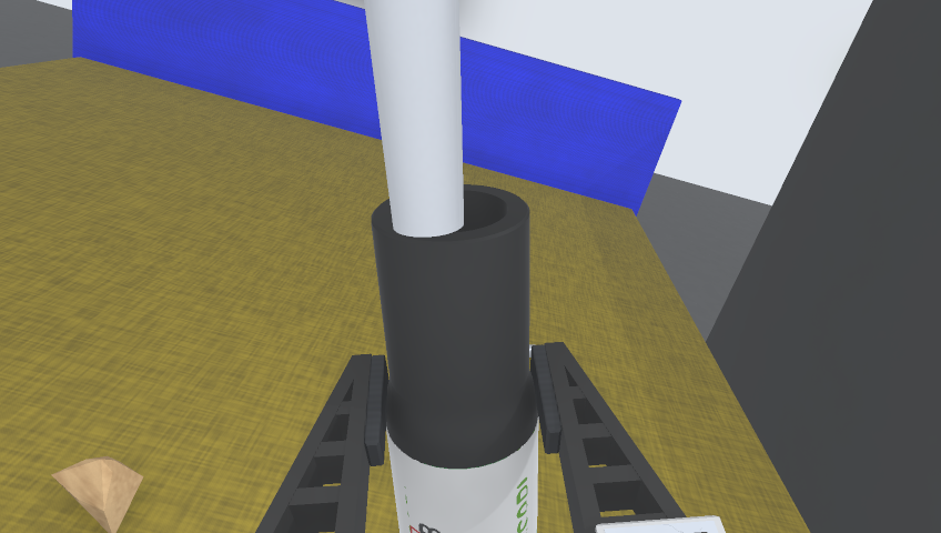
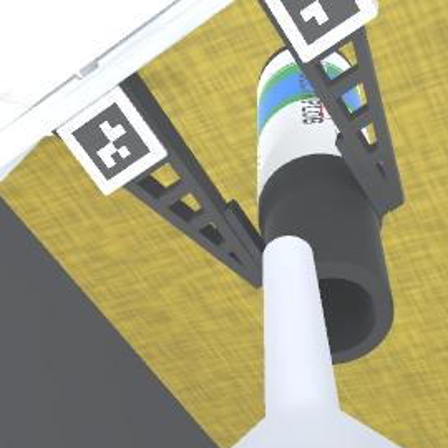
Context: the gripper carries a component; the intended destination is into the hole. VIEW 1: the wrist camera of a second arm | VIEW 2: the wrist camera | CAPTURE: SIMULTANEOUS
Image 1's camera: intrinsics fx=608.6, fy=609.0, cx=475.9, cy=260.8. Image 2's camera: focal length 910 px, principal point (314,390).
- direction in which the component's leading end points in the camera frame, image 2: [-0.08, -0.69, 0.72]
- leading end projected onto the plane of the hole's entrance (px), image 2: (287,240)
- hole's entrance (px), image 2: (330,316)
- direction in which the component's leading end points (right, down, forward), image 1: [0.04, 0.92, 0.40]
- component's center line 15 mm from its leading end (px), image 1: (419,102)
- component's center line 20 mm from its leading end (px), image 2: (294,328)
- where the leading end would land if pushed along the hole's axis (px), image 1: (431,264)
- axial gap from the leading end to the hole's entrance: 5.7 mm
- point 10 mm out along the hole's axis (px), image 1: (446,147)
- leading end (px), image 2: (287,257)
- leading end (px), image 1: (428,224)
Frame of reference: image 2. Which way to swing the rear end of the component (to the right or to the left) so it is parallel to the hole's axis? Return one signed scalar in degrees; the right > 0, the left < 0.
-2
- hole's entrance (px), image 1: (450,209)
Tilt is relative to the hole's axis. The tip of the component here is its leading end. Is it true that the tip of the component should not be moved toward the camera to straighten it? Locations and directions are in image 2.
Yes
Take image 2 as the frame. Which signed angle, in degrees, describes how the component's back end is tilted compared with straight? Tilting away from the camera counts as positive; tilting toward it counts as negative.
+2°
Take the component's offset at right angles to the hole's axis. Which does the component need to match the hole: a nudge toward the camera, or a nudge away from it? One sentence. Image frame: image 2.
It needs a nudge away from the camera.
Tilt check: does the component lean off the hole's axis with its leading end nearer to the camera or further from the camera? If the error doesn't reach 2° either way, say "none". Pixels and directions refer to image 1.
nearer
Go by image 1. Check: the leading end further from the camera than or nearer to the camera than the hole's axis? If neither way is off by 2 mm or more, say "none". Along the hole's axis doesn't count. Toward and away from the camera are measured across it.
nearer
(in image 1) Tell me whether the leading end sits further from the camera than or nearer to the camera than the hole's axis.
nearer
